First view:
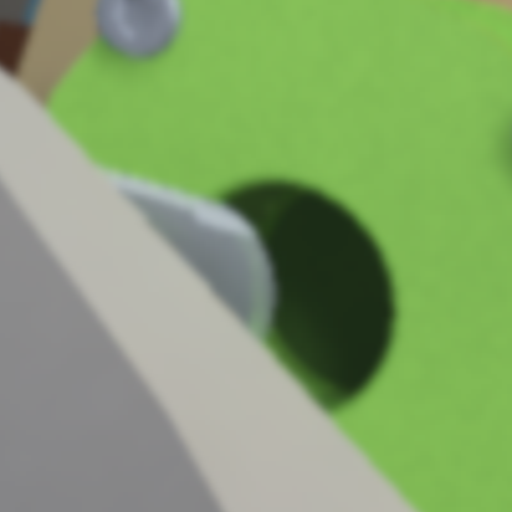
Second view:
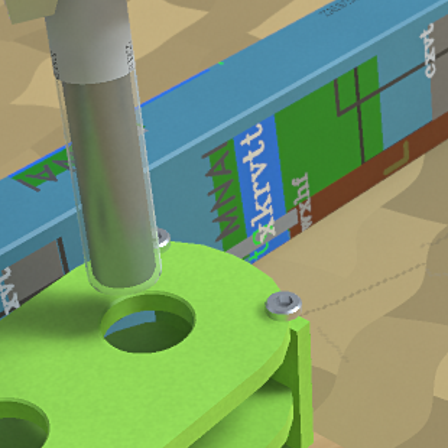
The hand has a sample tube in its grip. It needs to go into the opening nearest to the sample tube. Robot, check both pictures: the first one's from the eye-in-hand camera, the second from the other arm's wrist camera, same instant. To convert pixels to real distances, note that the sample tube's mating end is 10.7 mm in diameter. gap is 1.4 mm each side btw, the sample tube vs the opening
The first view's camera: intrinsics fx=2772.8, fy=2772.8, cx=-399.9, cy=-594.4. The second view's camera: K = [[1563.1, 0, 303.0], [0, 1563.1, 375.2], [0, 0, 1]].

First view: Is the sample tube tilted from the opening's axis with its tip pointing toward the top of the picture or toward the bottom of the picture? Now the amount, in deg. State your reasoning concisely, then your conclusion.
Tip at (193, 293)
10 mm back along its center line: (117, 274)
If it were straight, that would be at (136, 302)
The difference has a component of 30.1 px toward the top of the picture
At about 19.02 px/mm, that's 30.1 / 19.02 = 1.6 mm
Its back end leans asin(1.6 / 10) = 9° that way, so its tip points toward the bottom of the picture
So: down, 9°

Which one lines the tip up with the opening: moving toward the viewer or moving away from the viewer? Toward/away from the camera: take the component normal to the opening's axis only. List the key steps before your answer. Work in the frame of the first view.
The first view: tip at (193, 293), opening at (277, 299)
The second view: tip at (125, 279), opening at (146, 321)
Let g be the gap along the axis, d the offset away from the first view's camera, and s the offset downward in the first view
s ≈ -1.1 mm
In the first view it looks 4.6 mm out along the axis: 0.29 g + 0.96 d + 0.01 s = 4.6
In the second view it looks 6.3 mm out along the axis: 0.77 g + 0.23 d - 0.59 s = 6.3
Solving: g = 6.5 mm, d = 2.8 mm
So: toward

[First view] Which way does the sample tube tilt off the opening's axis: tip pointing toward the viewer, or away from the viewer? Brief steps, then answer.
Tip at (193, 293)
10 mm back along its center line: (117, 274)
If it were straight, that would be at (136, 302)
The difference has a component of 14.0 px away from the viewer
At about 17.05 px/mm, that's 14.0 / 17.05 = 0.8 mm
Its back end leans asin(0.8 / 10) = 5° that way, so its tip points toward the viewer
So: toward
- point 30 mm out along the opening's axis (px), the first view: (106, 330)
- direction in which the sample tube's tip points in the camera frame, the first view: [0.58, 0.34, 0.74]
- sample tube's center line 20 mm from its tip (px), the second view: (106, 150)
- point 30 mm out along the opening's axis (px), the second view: (126, 147)
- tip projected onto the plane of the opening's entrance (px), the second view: (130, 314)
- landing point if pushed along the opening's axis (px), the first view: (227, 287)

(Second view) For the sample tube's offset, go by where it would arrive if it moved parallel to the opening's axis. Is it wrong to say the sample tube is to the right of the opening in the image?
Yes

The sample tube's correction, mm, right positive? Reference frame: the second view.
2.3 mm
